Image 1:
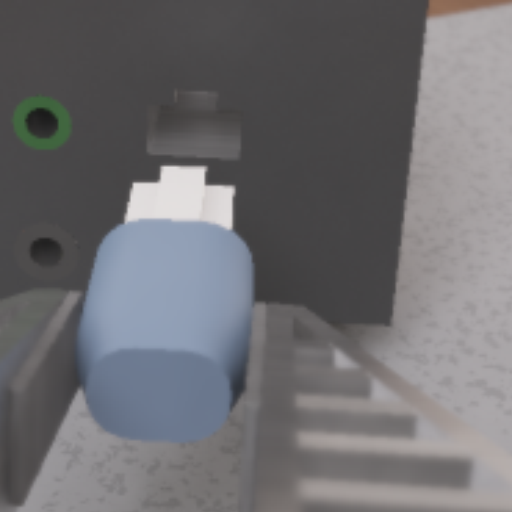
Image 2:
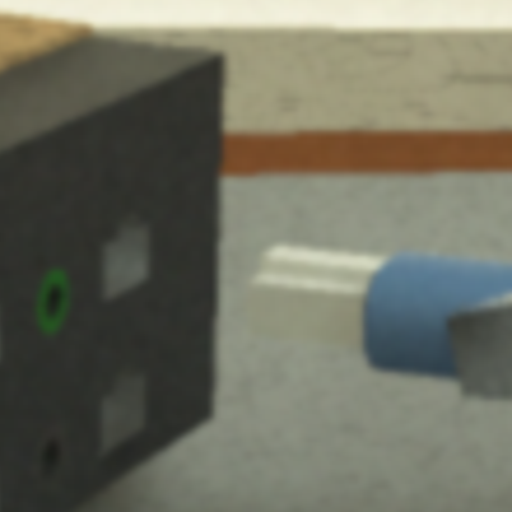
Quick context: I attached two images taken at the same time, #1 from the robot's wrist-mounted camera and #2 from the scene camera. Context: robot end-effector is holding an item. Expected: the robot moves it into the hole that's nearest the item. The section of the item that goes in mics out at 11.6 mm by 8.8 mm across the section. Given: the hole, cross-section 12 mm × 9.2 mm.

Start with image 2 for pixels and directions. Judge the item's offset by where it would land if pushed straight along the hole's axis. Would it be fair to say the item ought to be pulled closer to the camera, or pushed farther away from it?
pulled
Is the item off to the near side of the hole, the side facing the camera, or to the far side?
far
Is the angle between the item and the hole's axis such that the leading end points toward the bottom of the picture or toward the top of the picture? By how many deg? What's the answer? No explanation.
1° down
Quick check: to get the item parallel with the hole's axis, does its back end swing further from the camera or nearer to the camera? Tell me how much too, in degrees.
1° nearer
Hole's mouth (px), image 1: (194, 132)
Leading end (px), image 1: (183, 208)
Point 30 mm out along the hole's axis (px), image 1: (171, 244)
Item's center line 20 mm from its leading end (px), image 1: (171, 294)
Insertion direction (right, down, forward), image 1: [0.06, -0.47, 0.88]
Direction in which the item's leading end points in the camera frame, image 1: [0.02, -0.46, 0.89]
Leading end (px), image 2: (266, 295)
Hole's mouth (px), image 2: (126, 261)
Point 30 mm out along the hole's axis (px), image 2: (357, 295)
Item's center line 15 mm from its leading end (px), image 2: (385, 309)
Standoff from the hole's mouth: 0.0182 m
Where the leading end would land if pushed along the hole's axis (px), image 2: (127, 274)
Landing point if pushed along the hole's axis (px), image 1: (195, 144)
